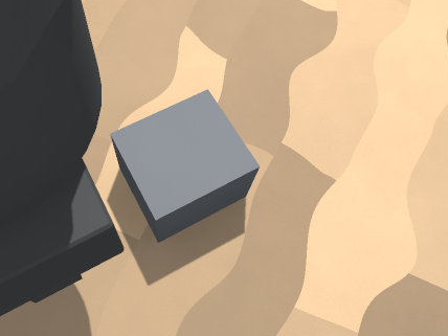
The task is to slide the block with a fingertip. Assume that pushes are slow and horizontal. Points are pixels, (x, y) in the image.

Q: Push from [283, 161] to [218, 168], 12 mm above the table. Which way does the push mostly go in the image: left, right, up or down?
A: left

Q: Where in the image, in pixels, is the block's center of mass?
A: [182, 167]

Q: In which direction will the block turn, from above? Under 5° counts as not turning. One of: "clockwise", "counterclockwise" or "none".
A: none
